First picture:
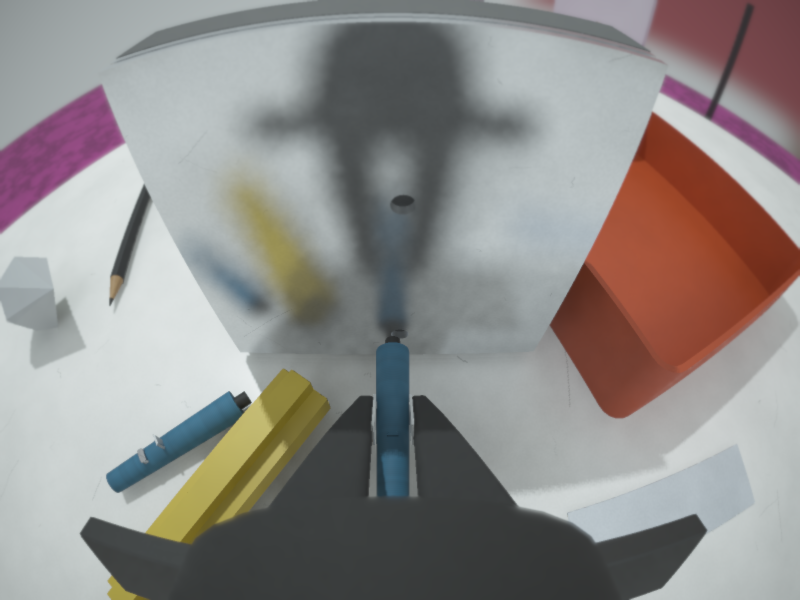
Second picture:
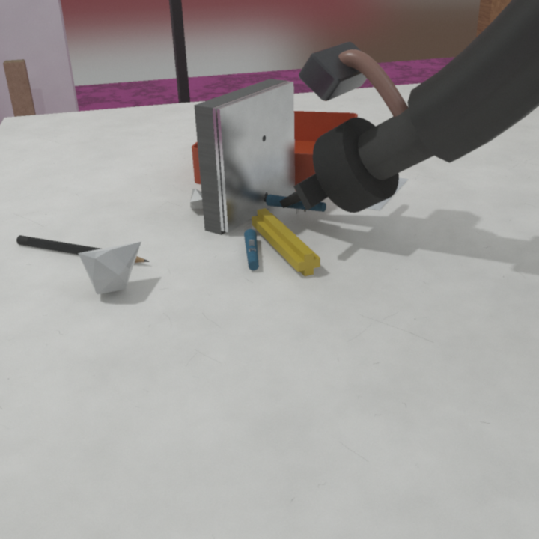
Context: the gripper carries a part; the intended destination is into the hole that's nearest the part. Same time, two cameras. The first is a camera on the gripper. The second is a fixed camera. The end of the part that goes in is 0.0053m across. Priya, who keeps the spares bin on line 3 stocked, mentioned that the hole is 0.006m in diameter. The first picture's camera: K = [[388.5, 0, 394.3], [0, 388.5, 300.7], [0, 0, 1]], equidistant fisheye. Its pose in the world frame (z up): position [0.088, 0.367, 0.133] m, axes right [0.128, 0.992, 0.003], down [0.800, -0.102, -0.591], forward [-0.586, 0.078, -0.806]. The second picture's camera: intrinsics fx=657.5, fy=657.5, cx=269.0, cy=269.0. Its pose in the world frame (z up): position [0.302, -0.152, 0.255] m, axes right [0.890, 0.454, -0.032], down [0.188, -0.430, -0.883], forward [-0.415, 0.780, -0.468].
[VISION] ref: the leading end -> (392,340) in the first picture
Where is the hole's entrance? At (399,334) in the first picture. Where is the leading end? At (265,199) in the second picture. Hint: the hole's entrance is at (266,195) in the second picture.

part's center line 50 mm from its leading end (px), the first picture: (392,481)
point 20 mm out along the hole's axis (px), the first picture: (400,387)
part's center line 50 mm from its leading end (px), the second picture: (309,205)
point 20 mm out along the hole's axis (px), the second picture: (283,199)
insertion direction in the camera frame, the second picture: [-0.83, -0.24, 0.51]
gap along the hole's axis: 0.4 mm
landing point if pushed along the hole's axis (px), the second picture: (264,199)
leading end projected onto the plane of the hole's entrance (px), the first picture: (392,339)

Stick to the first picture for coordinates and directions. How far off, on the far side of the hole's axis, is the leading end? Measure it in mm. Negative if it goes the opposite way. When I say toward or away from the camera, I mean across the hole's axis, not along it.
3.3

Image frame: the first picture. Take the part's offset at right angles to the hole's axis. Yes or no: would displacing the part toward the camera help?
Yes

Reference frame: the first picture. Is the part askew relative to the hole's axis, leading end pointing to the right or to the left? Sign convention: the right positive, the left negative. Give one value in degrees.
0

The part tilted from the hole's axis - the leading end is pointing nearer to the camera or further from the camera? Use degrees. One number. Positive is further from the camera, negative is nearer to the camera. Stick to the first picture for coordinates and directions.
5

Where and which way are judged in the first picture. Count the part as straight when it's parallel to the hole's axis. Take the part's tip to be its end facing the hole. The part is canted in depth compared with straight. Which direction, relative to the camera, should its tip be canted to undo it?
Toward the camera

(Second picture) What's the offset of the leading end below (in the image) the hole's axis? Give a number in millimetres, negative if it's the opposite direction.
4.1

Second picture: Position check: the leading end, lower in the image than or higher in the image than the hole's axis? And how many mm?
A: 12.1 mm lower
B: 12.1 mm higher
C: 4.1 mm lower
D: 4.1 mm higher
C
